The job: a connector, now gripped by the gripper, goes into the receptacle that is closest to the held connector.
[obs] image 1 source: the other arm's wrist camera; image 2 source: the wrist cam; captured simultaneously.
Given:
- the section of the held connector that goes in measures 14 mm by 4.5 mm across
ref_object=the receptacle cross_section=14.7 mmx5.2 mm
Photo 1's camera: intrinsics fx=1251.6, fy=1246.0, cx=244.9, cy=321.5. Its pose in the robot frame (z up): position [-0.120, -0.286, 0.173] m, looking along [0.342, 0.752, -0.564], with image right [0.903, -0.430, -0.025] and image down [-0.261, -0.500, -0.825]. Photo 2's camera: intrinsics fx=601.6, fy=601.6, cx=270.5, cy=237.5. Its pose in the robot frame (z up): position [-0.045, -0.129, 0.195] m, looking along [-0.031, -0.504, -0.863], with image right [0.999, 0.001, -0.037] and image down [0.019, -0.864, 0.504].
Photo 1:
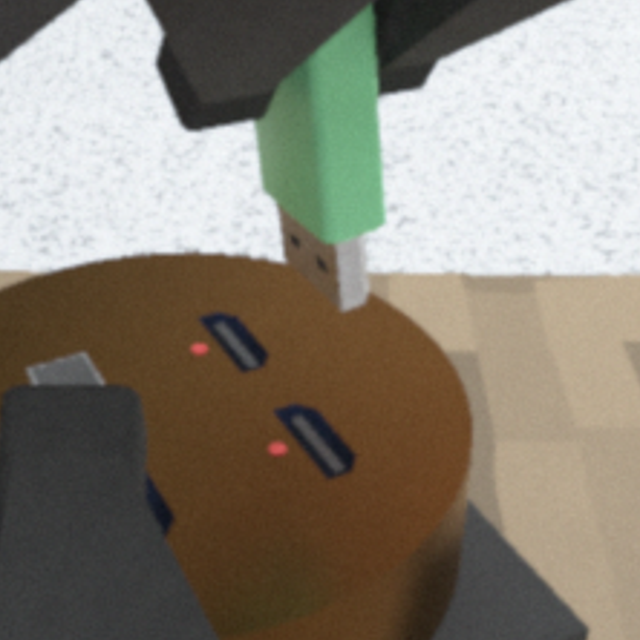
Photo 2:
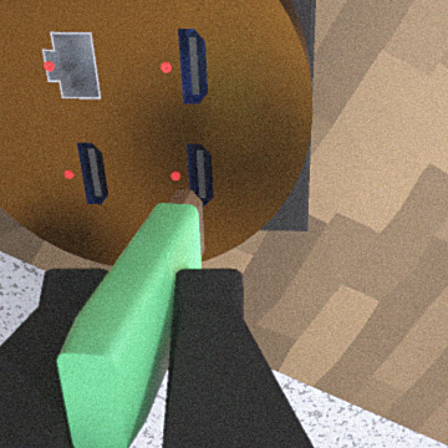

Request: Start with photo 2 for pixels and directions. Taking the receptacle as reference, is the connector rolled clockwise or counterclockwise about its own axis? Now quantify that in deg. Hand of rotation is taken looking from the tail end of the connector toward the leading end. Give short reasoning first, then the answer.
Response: Across its leading end, its midline runs from [179, 224] to [203, 225]
Matched to the receptacle, that would run from [179, 224] to [203, 225]
So it's rolled about 0°
So: 0°
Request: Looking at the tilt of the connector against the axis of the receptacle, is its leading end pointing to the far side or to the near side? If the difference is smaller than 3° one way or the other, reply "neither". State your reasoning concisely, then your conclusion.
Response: If it were straight, the connector would be seen about 31° from end-on
It's seen about 29° from end-on
Its tail end leans 31 - 29 = 2° to the near side, so its leading end points to the far side
So: neither
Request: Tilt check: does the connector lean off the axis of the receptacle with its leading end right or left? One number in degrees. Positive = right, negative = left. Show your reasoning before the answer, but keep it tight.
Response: Leading end at [191, 225]
30 mm back along its center line: [142, 316]
If it were straight, that would be at [159, 328]
The difference has a component of 20.0 px left
At about 7.22 px/mm, that's 20.0 / 7.22 = 2.8 mm
Its tail end leans asin(2.8 / 30) = 5° that way, so its leading end points right
So: 5
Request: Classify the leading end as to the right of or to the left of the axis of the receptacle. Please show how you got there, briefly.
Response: Leading end at [191, 225], receptacle at [200, 176]
Gap along the axis ≈ 22.2 mm
Pushed straight in, it lands at [207, 175]
Its miss has a component of 6.0 px right
Scale that way ≈ 4.68 px/mm
Offset = 6.0 / 4.68 = 1.3 mm
So: right
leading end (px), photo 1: [329, 279]
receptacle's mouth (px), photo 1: [317, 437]
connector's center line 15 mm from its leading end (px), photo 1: [317, 158]
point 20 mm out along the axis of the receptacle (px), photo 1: [319, 300]
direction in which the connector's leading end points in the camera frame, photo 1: [0.12, 0.83, 0.54]
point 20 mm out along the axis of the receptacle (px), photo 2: [185, 220]
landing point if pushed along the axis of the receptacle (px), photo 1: [327, 433]
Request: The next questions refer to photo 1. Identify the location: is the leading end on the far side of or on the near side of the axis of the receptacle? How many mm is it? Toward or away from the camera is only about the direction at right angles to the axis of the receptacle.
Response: far side, 0.9 mm
